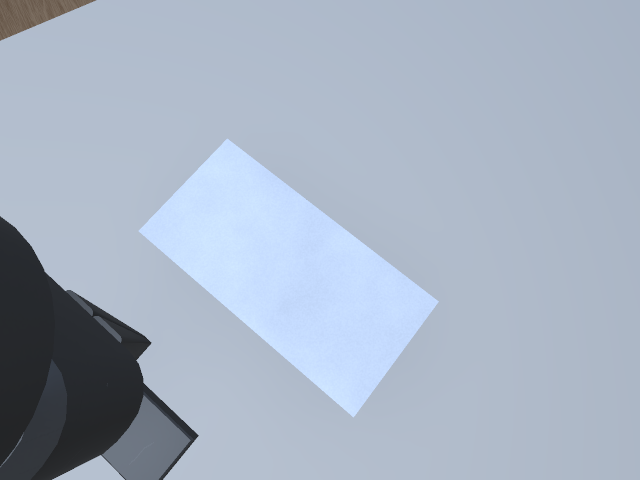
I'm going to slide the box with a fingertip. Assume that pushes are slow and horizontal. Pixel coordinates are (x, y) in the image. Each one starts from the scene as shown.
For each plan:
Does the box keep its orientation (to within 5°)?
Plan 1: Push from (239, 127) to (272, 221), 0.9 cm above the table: No.
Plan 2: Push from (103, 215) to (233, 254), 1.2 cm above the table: Yes.
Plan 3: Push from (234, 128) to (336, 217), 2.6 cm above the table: Yes.
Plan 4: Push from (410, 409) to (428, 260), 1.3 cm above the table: No.
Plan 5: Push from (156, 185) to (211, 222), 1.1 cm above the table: Yes.
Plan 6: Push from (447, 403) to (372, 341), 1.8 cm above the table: Yes.
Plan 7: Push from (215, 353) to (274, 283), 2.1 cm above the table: Yes.
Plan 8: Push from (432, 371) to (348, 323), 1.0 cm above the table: Yes.
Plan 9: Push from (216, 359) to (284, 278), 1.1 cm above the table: Yes.
